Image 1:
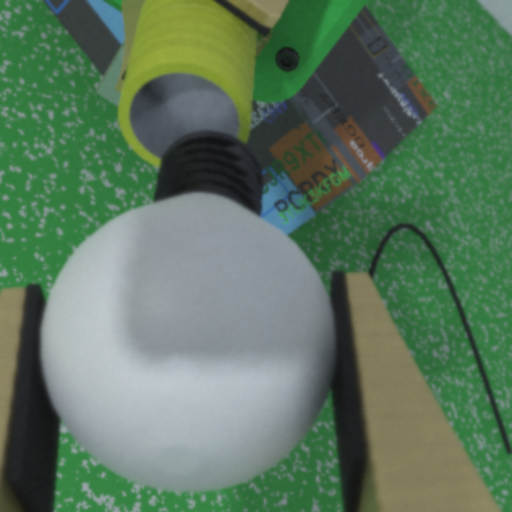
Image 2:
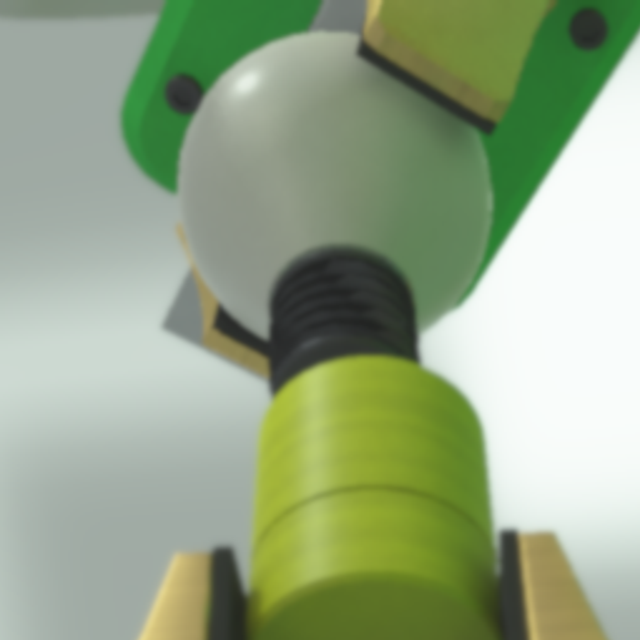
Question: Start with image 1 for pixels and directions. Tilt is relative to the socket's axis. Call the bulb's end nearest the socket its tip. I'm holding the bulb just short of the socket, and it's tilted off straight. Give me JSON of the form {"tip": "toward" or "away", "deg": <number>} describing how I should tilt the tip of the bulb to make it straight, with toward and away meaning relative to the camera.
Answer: {"tip": "toward", "deg": 2.2}
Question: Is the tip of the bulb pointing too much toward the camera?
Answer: No
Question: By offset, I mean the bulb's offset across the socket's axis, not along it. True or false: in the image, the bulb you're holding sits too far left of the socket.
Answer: False
